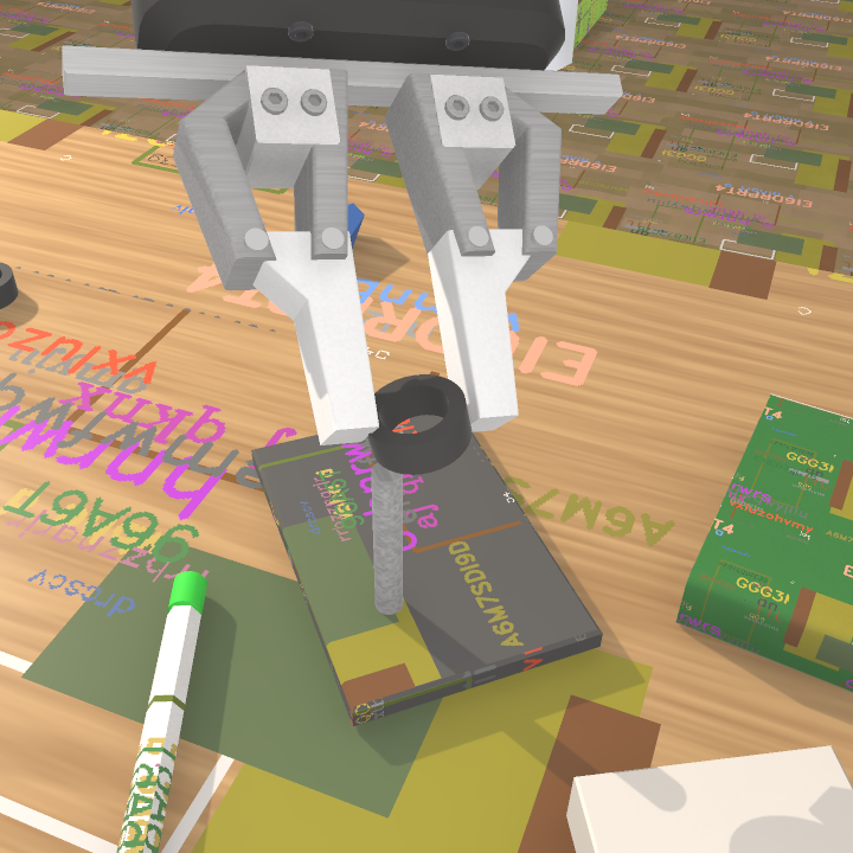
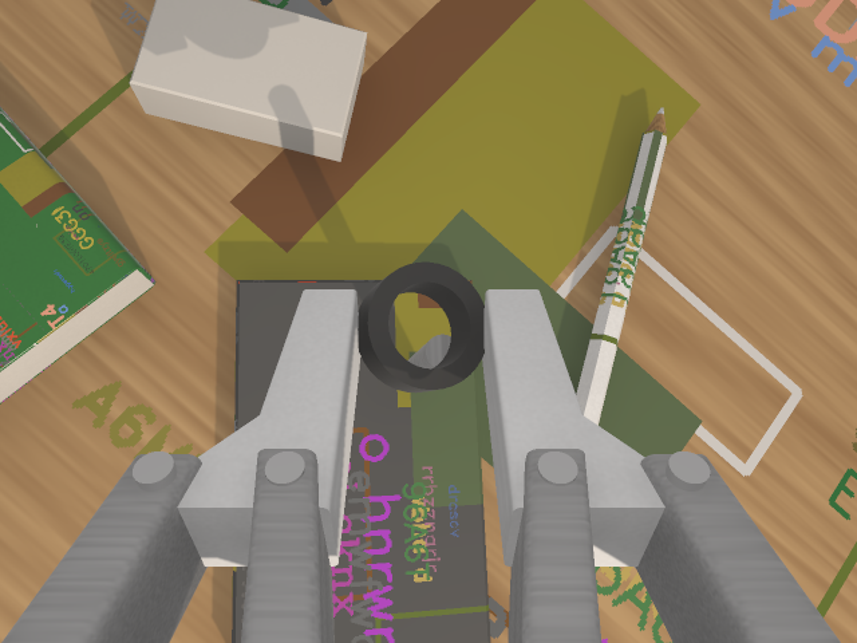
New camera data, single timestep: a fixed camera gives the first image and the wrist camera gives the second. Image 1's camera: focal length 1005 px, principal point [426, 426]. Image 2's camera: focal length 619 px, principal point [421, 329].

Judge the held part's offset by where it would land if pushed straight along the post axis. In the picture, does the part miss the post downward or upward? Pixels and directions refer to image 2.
It misses upward in the picture.

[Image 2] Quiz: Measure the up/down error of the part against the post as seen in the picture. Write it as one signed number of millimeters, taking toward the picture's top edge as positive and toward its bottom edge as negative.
+2 mm

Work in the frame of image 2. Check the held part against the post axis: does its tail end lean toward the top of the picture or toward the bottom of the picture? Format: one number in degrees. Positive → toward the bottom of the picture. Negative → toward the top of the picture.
1

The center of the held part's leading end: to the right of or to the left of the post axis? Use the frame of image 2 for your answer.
Left

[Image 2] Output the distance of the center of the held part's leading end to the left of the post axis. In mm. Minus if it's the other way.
7

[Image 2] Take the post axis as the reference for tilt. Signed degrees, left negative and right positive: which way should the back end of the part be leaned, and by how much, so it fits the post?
-11°
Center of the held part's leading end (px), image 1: [421, 438]
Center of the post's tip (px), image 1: [386, 471]
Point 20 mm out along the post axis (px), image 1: [385, 396]
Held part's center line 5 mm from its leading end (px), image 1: [417, 421]
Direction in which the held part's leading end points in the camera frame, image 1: [0.18, 0.72, 0.67]
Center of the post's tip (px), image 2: [443, 351]
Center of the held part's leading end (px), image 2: [413, 332]
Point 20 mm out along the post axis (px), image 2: [466, 334]
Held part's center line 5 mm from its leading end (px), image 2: [423, 328]
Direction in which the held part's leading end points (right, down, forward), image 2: [-0.34, 0.15, 0.93]
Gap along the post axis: 9 mm
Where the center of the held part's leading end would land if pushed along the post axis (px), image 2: [406, 340]
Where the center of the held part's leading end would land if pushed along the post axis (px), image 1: [421, 470]
